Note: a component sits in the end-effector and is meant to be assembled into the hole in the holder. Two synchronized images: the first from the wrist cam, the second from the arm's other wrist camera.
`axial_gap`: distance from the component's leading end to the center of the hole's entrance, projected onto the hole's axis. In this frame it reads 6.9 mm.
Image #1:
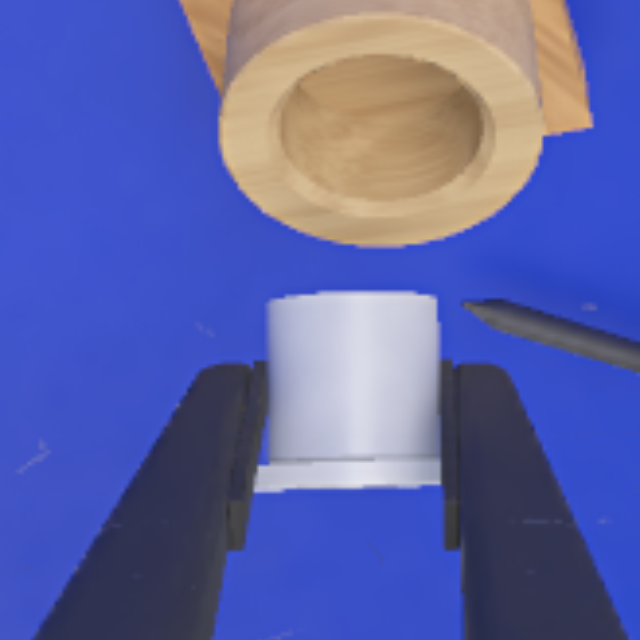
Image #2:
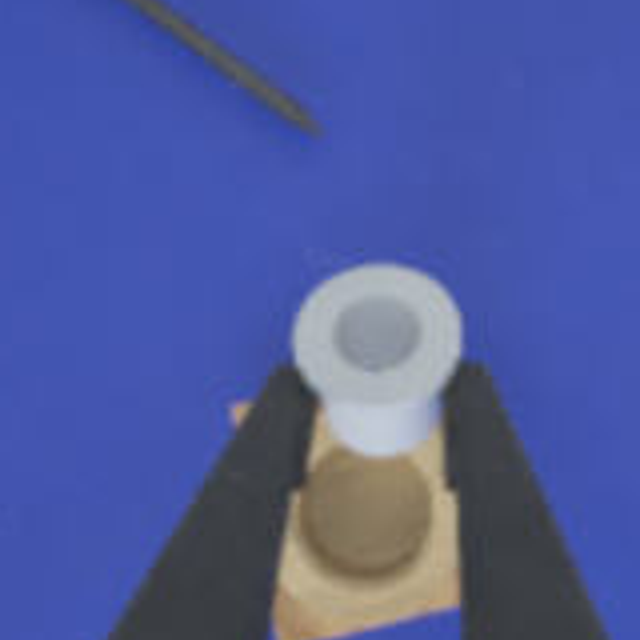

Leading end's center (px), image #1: (352, 301)
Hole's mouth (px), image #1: (381, 139)
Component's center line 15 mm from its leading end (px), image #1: (355, 462)
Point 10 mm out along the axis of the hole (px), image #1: (381, 217)
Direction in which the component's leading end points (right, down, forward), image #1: [-0.03, -0.95, 0.31]
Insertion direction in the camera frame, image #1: [-0.02, -0.61, 0.79]
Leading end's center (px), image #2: (383, 403)
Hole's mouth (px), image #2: (364, 510)
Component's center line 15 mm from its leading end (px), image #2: (378, 341)
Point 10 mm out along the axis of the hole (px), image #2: (360, 519)
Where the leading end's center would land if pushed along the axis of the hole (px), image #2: (385, 401)
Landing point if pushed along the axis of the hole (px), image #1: (353, 248)
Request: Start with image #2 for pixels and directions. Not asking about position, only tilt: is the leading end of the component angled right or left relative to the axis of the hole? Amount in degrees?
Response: Right, 1 degree
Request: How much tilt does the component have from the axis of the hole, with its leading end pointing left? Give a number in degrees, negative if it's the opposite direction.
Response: -1
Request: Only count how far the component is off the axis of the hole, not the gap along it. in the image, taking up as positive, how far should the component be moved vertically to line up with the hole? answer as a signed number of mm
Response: -15.2 mm
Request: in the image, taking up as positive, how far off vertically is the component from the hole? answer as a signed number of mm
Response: +15.2 mm
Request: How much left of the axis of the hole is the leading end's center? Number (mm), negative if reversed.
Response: -2.9
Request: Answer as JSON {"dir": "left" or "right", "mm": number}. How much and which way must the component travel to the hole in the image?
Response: {"dir": "left", "mm": 2.9}
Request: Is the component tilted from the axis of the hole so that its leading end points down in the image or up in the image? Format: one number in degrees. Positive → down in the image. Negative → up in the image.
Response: 34
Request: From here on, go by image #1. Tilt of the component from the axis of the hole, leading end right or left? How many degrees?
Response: Left, 2 degrees
